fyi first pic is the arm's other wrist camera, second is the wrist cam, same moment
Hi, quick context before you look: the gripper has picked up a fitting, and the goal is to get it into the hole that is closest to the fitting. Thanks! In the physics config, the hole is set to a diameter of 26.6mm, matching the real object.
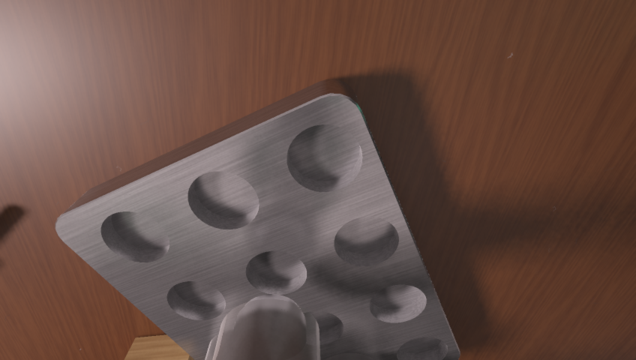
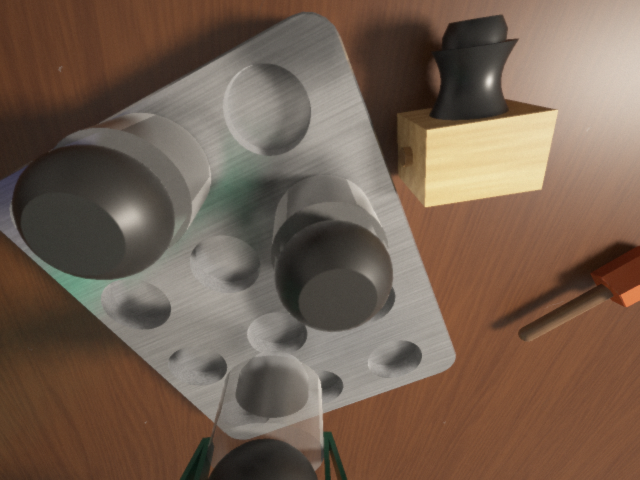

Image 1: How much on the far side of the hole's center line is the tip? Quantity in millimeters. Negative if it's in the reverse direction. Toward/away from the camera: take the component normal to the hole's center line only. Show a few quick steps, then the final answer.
Image 1: tip at (272, 313), hole at (276, 273)
Image 2: tip at (274, 370), hole at (277, 335)
Let g be the gap along the axis, d the offset away from image 1's camera, and s the offset to the right in image 1
s ≈ 0.4 mm
In image 1 it looks 14.9 mm out along the axis: 0.73 g + 0.69 d = 14.9
In image 2 it looks 13.3 mm out along the axis: 0.71 g - 0.7 d - 0.03 s = 13.3
Solving: g = 19.6 mm, d = 0.9 mm
So: +0.9
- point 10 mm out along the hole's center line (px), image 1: (274, 292)
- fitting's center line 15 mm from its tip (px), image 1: (268, 350)
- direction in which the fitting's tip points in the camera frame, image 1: [-0.04, -0.50, 0.87]
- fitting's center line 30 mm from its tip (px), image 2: (266, 451)
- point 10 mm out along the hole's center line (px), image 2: (276, 353)
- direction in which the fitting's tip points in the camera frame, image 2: [-0.04, -0.50, 0.87]
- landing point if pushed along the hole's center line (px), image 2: (276, 333)
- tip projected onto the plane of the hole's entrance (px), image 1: (277, 275)
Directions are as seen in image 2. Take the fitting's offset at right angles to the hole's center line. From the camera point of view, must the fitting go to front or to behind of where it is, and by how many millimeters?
To behind, 1.0 mm
